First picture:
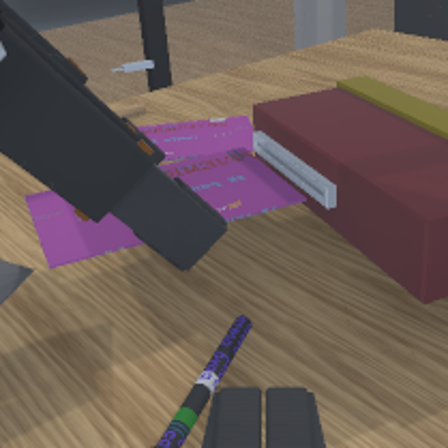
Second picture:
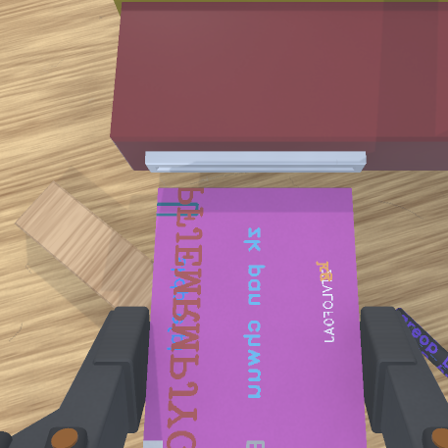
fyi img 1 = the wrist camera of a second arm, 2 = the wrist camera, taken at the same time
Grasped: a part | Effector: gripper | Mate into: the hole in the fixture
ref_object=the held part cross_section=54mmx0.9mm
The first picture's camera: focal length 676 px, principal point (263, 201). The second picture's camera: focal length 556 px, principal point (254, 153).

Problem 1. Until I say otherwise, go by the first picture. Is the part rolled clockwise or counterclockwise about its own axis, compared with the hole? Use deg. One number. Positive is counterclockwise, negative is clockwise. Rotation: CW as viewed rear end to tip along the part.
0

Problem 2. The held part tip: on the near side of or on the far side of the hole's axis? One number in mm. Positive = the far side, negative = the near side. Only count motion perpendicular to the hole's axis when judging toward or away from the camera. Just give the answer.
0.4

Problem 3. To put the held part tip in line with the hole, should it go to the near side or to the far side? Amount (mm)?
0.4 mm to the near side
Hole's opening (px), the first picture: (286, 167)
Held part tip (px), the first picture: (272, 171)
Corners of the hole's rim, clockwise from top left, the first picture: (255, 141), (321, 192), (321, 197), (256, 146)
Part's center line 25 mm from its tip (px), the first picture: (209, 186)
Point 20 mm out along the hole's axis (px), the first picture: (236, 179)
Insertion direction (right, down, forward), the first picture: [0.90, -0.23, 0.36]
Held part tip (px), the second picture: (254, 188)
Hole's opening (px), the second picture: (255, 168)
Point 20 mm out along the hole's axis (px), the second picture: (255, 239)
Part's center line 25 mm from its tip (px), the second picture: (254, 279)
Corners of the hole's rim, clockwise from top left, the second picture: (158, 167), (352, 167), (351, 169), (159, 169)
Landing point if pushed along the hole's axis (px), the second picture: (254, 169)
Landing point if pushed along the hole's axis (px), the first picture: (285, 168)

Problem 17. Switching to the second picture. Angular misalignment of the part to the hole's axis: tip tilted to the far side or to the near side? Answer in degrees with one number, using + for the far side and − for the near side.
0
